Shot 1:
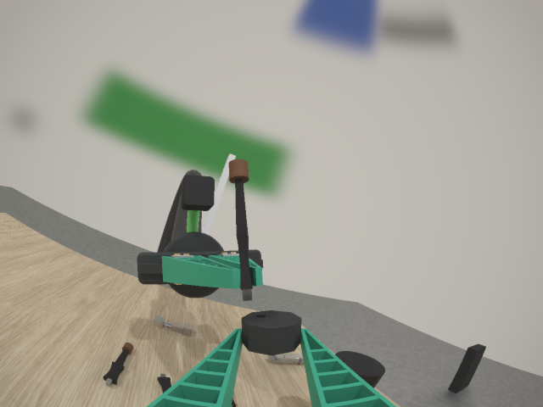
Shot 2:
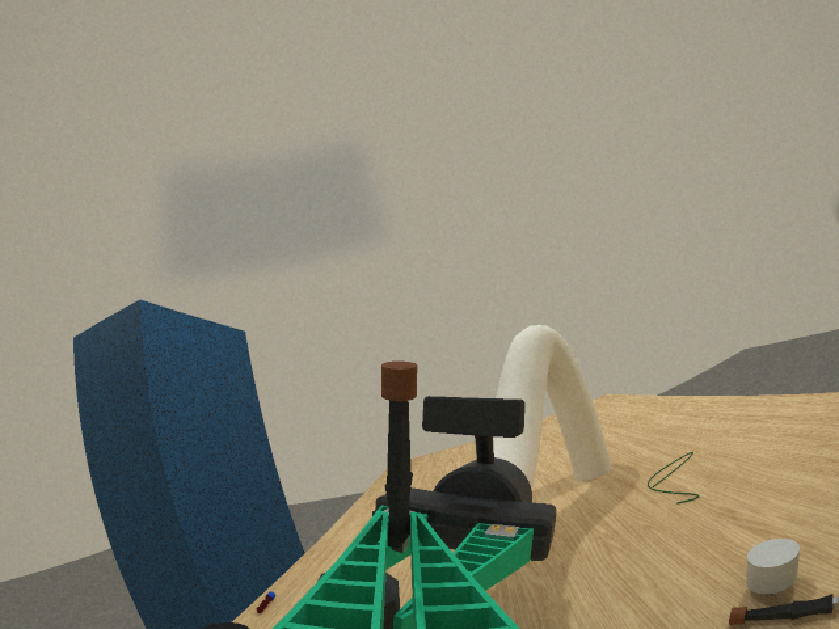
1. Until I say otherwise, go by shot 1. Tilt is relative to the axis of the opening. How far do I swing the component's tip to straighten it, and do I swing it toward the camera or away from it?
7°, away from the camera
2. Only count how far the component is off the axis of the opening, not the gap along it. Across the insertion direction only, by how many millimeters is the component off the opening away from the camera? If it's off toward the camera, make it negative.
-18 mm
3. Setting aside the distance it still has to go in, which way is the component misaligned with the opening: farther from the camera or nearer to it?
Nearer
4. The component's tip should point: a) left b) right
a
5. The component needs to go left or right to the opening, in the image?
Right
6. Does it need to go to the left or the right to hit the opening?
right
